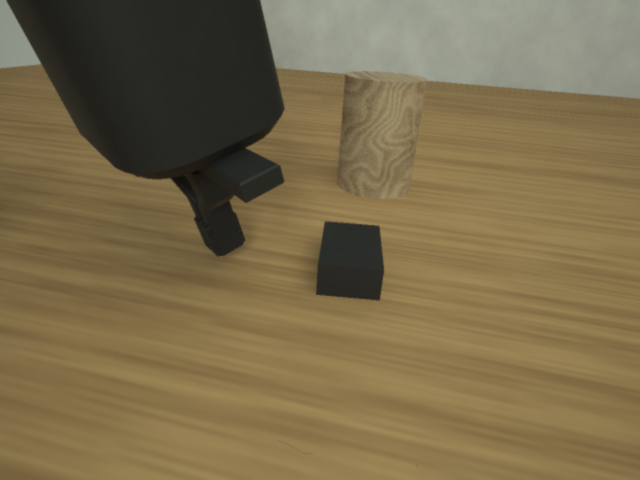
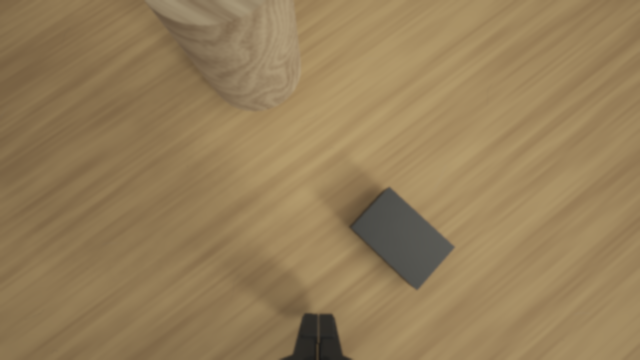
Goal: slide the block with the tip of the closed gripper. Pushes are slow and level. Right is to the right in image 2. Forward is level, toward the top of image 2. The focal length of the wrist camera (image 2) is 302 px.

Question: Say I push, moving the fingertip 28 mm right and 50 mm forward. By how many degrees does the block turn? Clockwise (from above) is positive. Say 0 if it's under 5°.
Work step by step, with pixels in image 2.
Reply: The push goes from [318, 327] to [381, 207].
In image 2, it goes mostly up.
The center of mass is at [398, 236].
The push's line passes left of the center of mass.
Pushing up, left of the center of mass, turns it clockwise.
Answer: 50
